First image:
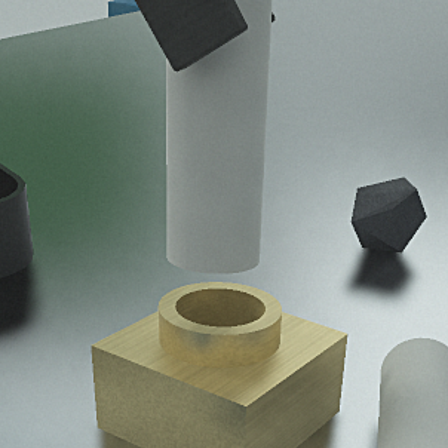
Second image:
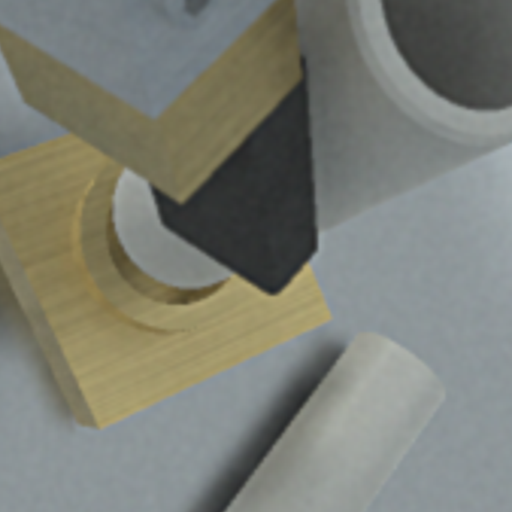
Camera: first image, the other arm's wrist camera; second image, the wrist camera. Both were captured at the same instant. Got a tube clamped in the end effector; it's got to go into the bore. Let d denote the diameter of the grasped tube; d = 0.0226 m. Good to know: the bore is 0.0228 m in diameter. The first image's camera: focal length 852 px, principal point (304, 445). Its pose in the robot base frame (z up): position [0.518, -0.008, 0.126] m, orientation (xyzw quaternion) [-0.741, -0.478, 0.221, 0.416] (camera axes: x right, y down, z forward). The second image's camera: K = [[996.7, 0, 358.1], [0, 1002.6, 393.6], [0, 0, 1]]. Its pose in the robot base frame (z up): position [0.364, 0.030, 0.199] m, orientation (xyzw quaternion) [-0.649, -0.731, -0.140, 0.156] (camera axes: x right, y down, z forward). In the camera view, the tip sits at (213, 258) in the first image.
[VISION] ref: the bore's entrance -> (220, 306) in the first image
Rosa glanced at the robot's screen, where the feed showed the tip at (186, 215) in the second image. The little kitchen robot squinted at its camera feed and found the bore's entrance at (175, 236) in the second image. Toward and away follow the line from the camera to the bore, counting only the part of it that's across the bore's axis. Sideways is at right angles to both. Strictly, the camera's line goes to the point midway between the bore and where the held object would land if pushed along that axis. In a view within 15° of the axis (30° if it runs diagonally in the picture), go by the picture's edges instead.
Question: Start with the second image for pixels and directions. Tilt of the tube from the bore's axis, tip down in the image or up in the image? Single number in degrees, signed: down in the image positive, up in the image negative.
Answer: 1
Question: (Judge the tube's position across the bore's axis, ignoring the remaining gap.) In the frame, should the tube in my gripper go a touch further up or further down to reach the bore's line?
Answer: down
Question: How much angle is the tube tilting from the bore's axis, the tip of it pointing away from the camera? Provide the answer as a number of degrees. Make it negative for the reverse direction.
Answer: -4
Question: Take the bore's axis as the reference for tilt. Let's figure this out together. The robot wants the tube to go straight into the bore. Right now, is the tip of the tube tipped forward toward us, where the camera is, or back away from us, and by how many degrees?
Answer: Forward toward us, 4 degrees.
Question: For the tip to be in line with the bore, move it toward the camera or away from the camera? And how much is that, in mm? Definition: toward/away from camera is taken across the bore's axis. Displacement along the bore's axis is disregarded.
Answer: 0.4 mm away
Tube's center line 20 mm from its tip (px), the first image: (215, 175)
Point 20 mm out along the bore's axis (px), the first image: (221, 230)
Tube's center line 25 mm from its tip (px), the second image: (240, 175)
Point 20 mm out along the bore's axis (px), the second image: (207, 217)
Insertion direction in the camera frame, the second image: [-0.41, 0.00, 0.91]
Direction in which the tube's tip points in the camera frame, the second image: [-0.44, 0.05, 0.89]
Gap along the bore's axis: 12.6 mm
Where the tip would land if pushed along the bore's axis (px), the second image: (167, 227)
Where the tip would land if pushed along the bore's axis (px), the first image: (213, 305)
